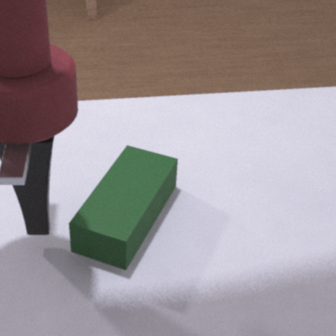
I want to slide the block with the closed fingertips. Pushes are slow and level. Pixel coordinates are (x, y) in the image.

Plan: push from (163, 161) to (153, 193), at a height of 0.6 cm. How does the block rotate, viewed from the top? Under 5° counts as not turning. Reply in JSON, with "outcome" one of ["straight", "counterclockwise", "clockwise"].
{"outcome": "clockwise"}

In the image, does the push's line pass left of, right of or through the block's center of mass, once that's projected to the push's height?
Right of it

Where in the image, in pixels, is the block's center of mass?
(126, 203)

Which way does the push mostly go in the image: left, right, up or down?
down
